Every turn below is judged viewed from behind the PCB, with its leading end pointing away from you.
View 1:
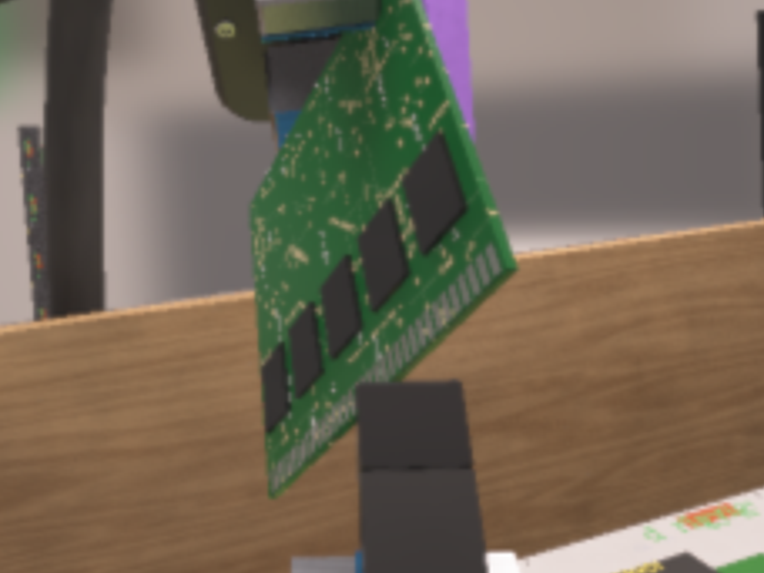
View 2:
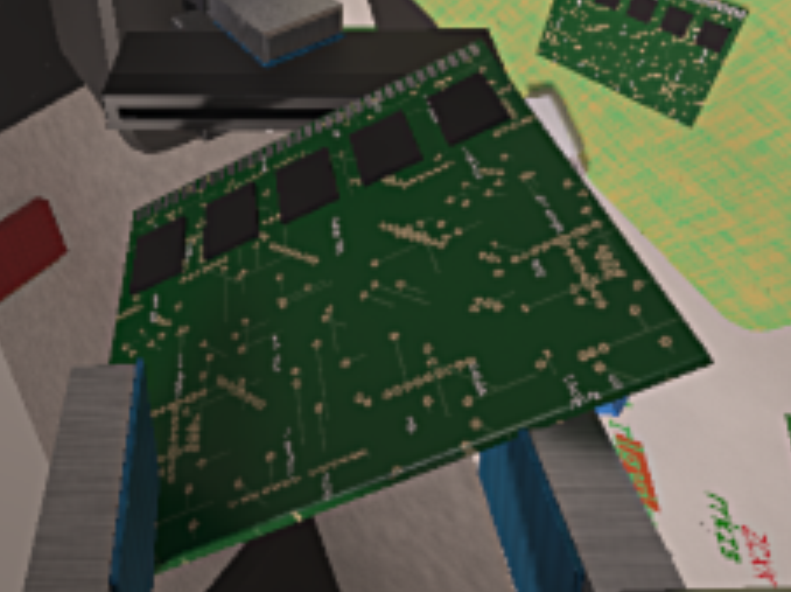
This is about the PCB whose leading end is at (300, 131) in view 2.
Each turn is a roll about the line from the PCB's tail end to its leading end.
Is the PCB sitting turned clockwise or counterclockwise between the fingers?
counterclockwise
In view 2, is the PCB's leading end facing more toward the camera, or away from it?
away
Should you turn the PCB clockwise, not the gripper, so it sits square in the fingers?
yes
